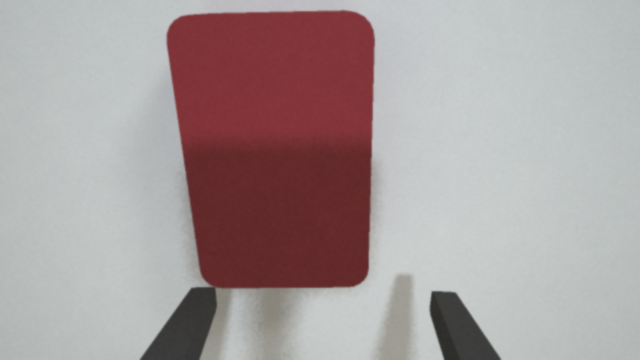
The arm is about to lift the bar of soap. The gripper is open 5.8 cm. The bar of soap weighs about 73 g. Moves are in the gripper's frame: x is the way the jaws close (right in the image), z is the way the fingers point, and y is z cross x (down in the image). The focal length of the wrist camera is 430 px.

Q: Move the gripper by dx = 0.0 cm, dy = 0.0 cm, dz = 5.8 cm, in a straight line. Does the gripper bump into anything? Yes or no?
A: Yes
